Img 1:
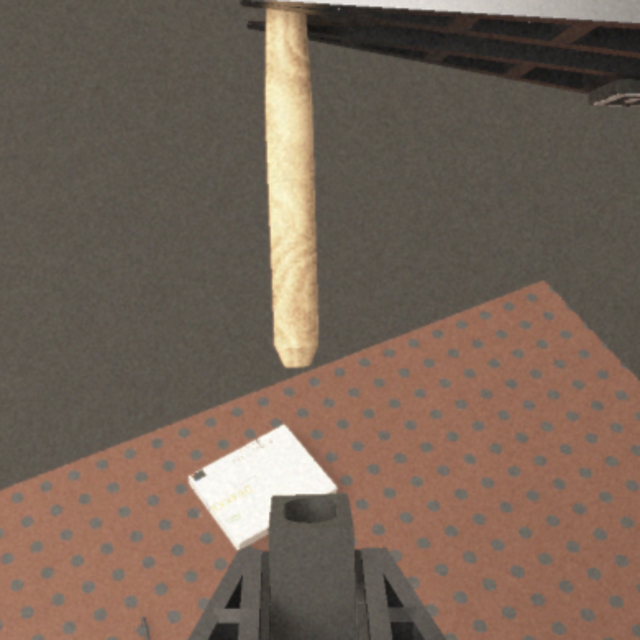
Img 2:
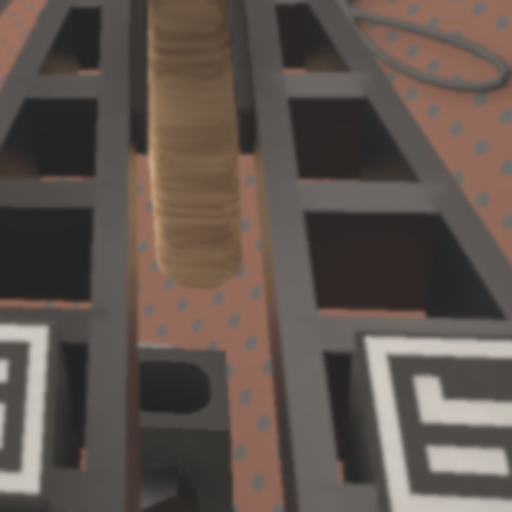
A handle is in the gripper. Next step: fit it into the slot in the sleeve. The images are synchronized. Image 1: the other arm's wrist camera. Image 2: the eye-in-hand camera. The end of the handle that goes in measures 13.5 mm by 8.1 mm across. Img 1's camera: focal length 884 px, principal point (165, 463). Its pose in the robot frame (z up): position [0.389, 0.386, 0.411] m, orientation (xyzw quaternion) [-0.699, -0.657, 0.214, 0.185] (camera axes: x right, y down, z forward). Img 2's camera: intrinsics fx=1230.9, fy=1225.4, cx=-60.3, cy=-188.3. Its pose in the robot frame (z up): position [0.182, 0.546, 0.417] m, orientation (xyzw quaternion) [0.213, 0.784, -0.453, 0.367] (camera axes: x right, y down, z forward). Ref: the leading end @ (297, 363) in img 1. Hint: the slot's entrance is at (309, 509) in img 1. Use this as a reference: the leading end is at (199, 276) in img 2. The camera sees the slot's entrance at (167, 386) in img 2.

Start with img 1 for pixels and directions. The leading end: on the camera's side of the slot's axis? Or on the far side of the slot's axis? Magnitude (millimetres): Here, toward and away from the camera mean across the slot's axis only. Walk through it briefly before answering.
Img 1: leading end at (297, 363), slot at (309, 509)
Img 2: leading end at (199, 276), slot at (167, 386)
Let g be the gap along the axis, d the offset away from img 1's camera, and s the offset to the right in img 1
s ≈ -1.4 mm
In img 1 it looks 28.0 mm out along the axis: 0.95 g + 0.31 d = 28.0
In img 2 it looks 6.5 mm across the axis (right is positive): 1.0 d - 0.04 s = 6.5
Solving: g = 27.4 mm, d = 6.4 mm
Final answer: 6.4 mm to the far side
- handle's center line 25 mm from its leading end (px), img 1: (293, 228)
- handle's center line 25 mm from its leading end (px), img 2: (194, 168)
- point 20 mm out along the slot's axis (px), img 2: (162, 311)
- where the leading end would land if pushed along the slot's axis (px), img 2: (204, 380)
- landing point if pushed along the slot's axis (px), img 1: (302, 499)
